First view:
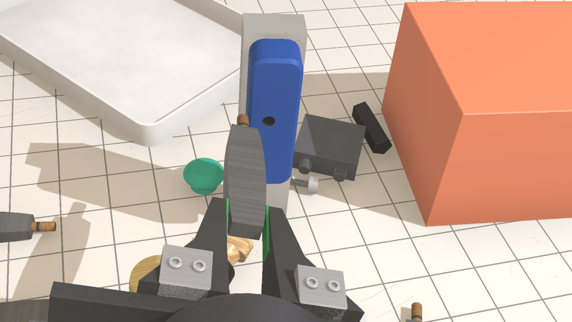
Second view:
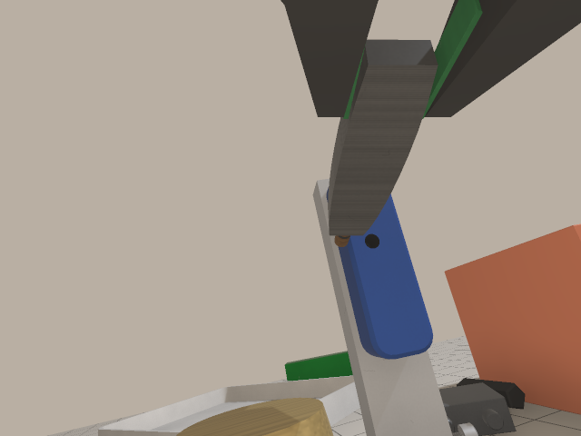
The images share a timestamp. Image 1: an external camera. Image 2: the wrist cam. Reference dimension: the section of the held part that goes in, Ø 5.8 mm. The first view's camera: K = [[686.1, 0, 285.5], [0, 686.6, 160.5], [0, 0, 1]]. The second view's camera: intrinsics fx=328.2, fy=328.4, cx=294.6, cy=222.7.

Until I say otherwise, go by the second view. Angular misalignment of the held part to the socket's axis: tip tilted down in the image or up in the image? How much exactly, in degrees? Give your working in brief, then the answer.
Tip at [341, 241]
50 mm back along its center line: [363, 169]
If it were straight, that would be at [376, 191]
The difference has a component of 23.4 px up in the image
At about 3.23 px/mm, that's 23.4 / 3.23 = 7.2 mm
Its back end leans asin(7.2 / 50) = 8° that way, so its tip points down in the image
Answer: down, 8°
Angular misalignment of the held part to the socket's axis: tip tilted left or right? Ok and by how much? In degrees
right, 3°
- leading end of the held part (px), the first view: [242, 118]
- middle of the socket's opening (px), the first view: [268, 121]
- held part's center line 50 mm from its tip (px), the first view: [244, 177]
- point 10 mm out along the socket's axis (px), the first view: [270, 134]
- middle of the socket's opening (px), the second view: [372, 241]
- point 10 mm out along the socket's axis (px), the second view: [379, 234]
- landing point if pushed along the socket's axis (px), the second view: [340, 241]
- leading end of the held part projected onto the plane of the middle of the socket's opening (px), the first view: [242, 117]
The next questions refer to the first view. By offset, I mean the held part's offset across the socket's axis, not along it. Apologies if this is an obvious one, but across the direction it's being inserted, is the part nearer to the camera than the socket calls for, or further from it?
nearer
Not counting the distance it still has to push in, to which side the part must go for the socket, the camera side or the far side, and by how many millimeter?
To the far side, 3.7 mm.
